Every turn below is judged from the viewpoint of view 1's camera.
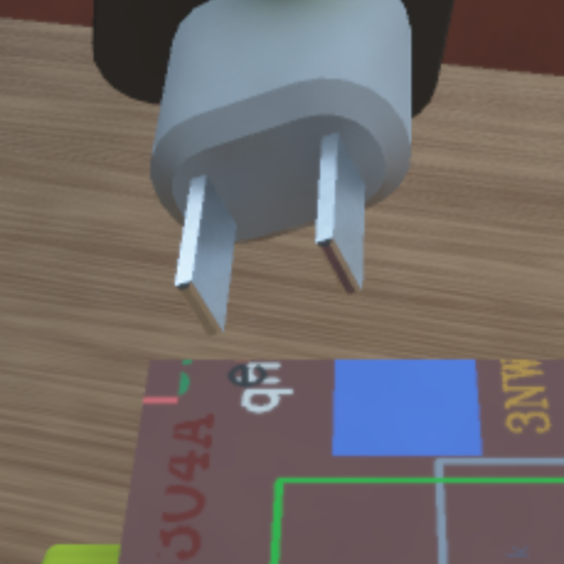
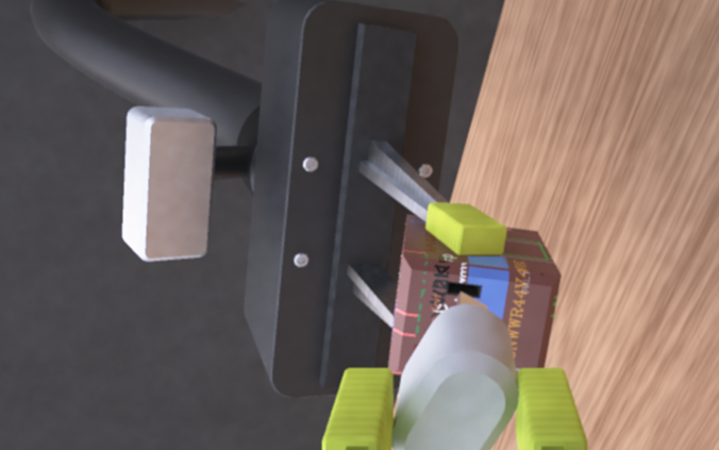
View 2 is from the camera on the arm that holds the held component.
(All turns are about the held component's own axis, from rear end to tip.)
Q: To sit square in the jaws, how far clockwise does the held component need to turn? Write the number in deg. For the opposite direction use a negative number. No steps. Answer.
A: 30.3

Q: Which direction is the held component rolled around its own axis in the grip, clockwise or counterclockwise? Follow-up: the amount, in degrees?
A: Counterclockwise, 30.3°
